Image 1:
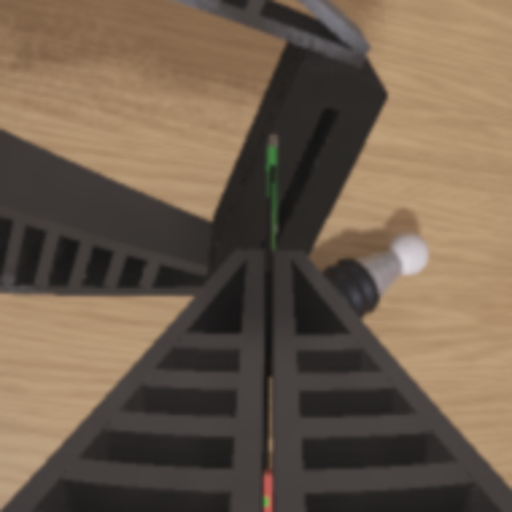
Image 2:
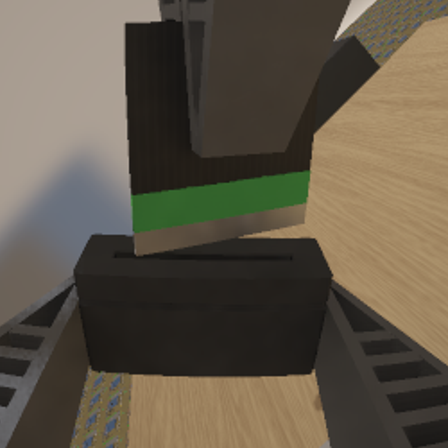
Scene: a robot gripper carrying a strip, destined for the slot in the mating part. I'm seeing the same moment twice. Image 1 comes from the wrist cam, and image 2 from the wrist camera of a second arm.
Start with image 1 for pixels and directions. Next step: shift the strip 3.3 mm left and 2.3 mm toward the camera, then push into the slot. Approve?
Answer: No. That move goes the wrong way. Tilt the strip's tail end 2 degrees right, pivoting on its leading end. Twist it 21 degrees clockwise, as seen from its tail end. Move the strip 3.3 mm right and 2.3 mm toward the camera. Then push it straight in.
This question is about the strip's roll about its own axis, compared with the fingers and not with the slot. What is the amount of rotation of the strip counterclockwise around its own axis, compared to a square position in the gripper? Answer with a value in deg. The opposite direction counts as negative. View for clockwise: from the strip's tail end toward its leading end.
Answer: 0
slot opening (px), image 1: (291, 196)
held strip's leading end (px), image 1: (271, 227)
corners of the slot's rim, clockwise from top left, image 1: (325, 107), (338, 112), (261, 274), (249, 270)
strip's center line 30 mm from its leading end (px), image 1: (267, 362)
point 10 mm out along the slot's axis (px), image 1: (295, 231)
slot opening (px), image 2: (203, 256)
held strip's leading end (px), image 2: (225, 237)
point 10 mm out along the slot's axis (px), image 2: (204, 202)
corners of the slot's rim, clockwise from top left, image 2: (115, 250), (291, 253), (293, 259), (113, 256)
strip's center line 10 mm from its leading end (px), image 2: (227, 181)
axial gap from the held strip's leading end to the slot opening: 4.7 mm
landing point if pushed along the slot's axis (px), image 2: (224, 262)
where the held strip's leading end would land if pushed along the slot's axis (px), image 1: (271, 211)
